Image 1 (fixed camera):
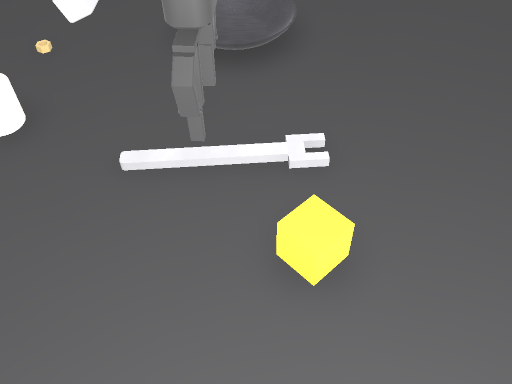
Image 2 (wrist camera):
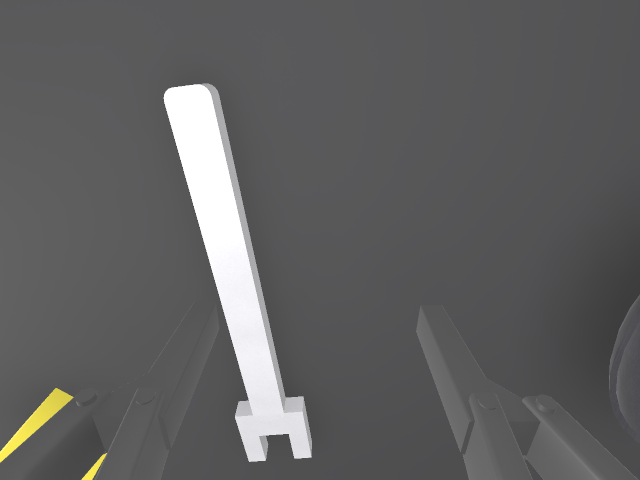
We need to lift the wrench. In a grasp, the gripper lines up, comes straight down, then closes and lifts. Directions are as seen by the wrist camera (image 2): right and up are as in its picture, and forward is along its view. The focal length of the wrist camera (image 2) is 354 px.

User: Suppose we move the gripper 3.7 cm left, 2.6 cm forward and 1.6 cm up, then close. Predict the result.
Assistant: It's held firmly, and lifts cleanly.

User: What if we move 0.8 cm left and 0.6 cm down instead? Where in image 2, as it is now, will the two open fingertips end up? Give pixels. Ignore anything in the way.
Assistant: [197, 331] and [398, 334]

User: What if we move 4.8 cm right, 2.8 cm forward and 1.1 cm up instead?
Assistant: [340, 279] and [506, 282]

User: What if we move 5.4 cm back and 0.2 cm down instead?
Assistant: [149, 373] and [483, 378]

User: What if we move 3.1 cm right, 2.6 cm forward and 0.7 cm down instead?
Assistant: [303, 319] and [471, 321]

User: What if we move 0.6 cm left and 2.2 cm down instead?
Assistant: [202, 374] and [402, 377]

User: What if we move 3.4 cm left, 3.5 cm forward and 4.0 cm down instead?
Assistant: [167, 383] and [326, 385]

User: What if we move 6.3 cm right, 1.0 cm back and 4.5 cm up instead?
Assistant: [388, 193] and [605, 197]
